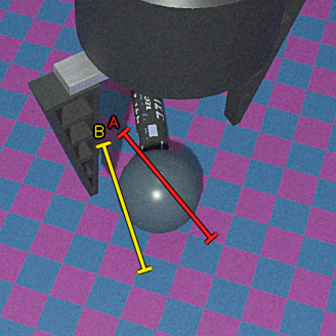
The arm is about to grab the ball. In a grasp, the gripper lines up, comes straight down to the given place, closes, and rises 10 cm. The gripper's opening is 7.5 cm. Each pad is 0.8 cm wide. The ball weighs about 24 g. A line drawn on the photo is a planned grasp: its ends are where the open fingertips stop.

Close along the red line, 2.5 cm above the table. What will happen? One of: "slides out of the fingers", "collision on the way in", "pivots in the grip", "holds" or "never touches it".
holds
